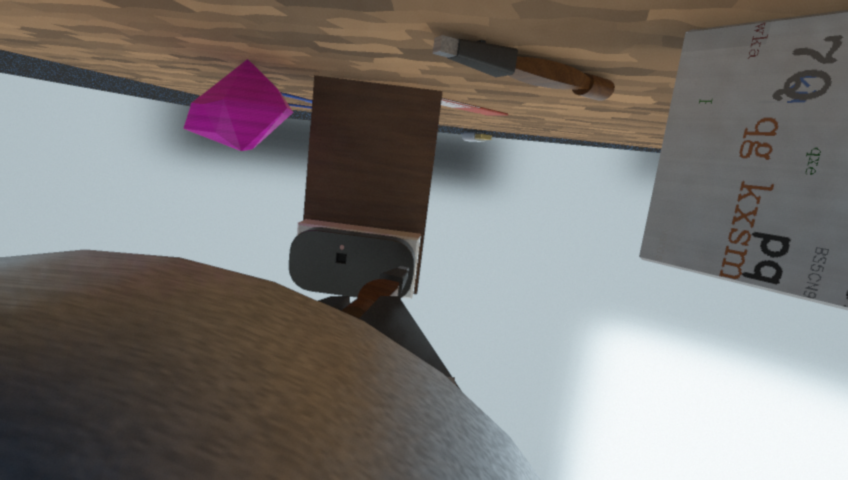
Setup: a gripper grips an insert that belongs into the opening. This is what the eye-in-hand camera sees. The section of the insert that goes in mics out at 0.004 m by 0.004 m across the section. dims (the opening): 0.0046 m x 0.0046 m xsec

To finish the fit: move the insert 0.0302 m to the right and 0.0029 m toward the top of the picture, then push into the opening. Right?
Not yet. That move goes the wrong way. Swing the insert's rear end 8° to the right, pivoting on its leading end. Turn it 3° anticlockwise, as seen from its rear end. Move the insert 0.0302 m to the left and 0.0029 m toward the top of the picture. Then guide it straight in.

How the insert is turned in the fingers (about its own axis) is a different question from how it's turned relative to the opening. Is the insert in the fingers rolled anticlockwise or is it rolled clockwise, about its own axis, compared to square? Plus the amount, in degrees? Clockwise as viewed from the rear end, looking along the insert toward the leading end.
Can't tell exactly from this view: somewhere between 35° clockwise and 7° clockwise. A closer look or another angle would help.

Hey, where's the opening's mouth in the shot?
[341, 258]

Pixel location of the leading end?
[403, 271]

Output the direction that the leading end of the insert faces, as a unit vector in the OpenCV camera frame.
[0.18, -0.15, 0.97]

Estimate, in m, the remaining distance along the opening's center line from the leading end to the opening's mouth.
0.0121 m

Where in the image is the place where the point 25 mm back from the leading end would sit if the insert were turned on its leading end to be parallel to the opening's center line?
[398, 286]
